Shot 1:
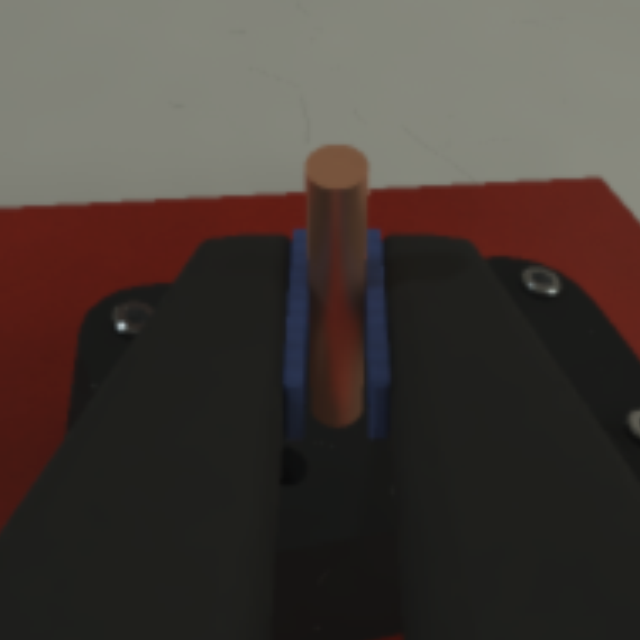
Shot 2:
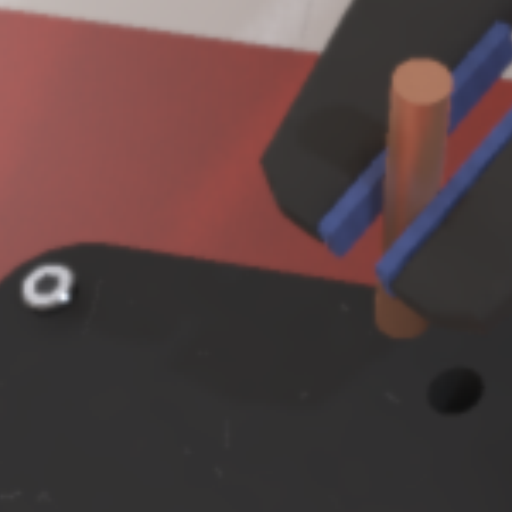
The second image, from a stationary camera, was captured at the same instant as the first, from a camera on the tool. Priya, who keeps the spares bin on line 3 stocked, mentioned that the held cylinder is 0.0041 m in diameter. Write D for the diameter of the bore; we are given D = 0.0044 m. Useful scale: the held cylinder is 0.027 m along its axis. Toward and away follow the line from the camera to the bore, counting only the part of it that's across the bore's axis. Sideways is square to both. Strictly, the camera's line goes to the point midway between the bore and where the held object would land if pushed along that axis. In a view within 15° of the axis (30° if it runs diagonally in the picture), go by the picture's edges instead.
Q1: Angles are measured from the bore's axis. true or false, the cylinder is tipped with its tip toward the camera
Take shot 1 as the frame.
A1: false
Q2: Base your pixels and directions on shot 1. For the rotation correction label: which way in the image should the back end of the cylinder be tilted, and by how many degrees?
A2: Right, 10°
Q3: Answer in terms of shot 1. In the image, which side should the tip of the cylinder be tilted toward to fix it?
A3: Left
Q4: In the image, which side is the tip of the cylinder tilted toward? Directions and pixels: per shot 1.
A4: Right
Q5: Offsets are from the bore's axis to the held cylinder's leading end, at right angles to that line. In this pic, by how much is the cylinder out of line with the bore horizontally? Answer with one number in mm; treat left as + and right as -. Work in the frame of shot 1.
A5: -2.9 mm
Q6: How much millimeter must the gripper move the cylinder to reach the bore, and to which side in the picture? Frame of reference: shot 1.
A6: 2.9 mm to the left
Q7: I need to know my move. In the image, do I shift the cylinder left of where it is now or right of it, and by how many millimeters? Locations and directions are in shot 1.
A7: Left of it, 2.9 mm
